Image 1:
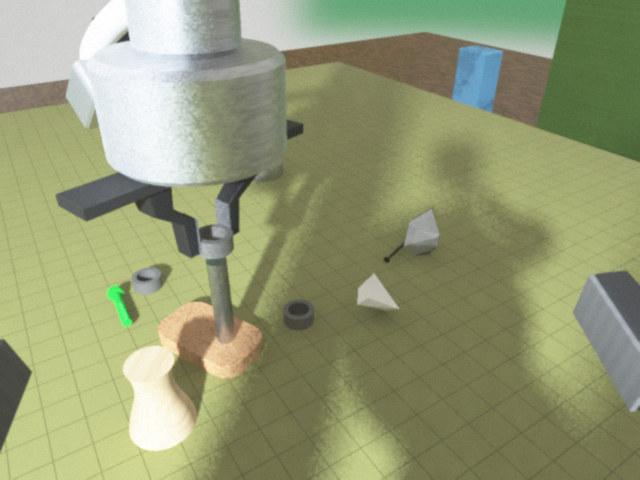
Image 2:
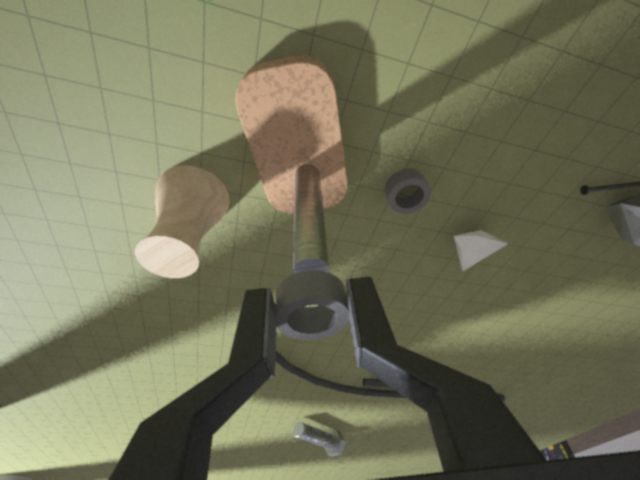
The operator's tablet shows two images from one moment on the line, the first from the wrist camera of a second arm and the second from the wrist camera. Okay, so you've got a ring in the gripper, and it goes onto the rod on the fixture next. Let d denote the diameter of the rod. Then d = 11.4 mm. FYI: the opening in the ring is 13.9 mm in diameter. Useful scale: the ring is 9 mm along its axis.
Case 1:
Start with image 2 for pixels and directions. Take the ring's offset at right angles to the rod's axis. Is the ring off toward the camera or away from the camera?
away from the camera

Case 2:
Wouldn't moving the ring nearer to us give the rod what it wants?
Yes
